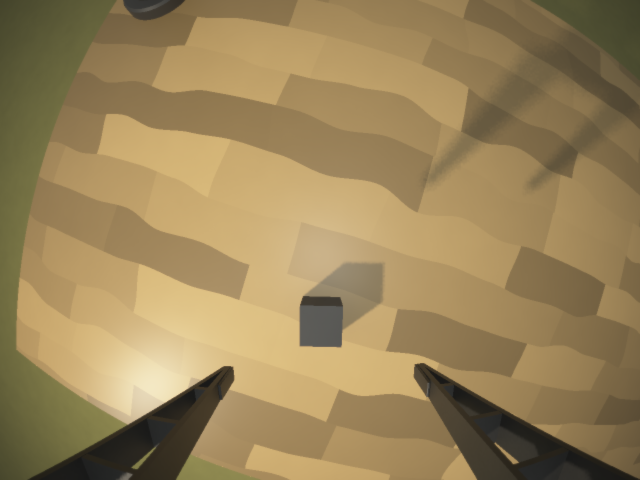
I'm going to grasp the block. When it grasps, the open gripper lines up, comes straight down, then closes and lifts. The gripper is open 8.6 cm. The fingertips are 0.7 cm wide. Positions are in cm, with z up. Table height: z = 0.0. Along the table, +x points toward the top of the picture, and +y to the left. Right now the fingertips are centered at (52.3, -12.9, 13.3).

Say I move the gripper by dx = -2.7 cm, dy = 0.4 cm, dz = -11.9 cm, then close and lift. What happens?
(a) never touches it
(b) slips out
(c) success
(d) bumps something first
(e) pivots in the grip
a

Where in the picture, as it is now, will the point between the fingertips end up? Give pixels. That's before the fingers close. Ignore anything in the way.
(318, 346)

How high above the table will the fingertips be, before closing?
1.4 cm

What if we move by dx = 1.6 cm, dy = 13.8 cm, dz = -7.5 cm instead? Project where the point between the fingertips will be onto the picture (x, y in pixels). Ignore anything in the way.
(142, 301)

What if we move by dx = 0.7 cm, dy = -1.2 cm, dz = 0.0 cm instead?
(349, 361)

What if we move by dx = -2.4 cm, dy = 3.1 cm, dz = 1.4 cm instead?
(256, 430)

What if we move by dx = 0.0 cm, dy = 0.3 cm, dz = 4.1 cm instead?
(316, 420)

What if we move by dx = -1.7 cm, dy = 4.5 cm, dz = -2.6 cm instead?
(244, 380)

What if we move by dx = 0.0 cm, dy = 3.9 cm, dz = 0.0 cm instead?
(242, 372)

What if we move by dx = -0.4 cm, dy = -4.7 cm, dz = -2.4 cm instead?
(409, 361)

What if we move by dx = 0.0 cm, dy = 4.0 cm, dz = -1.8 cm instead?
(248, 359)
